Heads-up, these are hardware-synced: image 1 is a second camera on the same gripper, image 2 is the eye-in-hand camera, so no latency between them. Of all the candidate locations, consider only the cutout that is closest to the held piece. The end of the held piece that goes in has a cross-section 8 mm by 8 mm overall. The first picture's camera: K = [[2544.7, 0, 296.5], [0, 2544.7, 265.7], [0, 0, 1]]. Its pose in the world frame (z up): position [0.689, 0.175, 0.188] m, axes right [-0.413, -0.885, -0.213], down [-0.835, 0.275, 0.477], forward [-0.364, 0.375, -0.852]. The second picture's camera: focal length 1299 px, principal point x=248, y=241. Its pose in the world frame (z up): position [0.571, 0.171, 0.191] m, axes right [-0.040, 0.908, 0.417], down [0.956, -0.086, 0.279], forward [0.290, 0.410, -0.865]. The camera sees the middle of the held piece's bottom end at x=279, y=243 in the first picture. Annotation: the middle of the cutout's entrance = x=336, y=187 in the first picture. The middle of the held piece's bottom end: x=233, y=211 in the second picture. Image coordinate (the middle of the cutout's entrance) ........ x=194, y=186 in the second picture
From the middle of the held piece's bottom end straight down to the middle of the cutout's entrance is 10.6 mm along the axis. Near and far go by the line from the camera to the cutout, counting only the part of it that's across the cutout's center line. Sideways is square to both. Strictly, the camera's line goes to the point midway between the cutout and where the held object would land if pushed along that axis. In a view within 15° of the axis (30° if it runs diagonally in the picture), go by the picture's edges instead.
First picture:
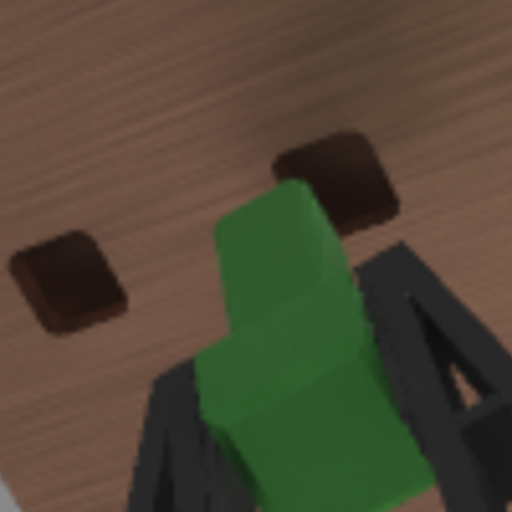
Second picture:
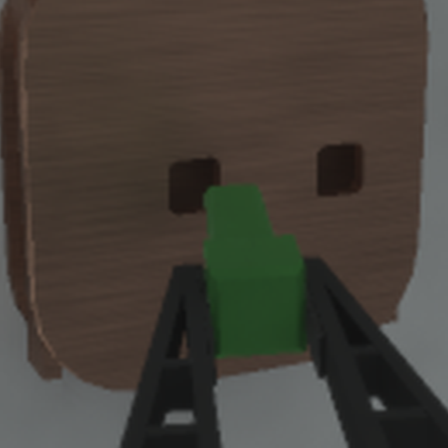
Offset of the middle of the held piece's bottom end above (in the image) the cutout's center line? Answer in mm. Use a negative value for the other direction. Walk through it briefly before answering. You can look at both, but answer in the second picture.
Leading end at x=233, y=211, cutout at x=194, y=186
Gap along the axis ≈ 10.6 mm
Pushed straight in, it lands at x=205, y=193
Its miss has a component of 8.6 px toward the bottom of the picture
Scale that way ≈ 6.32 px/mm
Offset = 8.6 / 6.32 = 1.4 mm
=> -1.4
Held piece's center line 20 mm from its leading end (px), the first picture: x=302, y=337
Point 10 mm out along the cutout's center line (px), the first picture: x=309, y=247
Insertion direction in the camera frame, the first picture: [0.21, -0.48, 0.85]
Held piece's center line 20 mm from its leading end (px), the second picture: x=244, y=257
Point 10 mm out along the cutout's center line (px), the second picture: x=220, y=202
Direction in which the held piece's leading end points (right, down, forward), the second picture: [-0.08, -0.33, 0.94]
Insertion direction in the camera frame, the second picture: [-0.42, -0.28, 0.86]
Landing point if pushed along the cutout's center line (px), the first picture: x=308, y=180
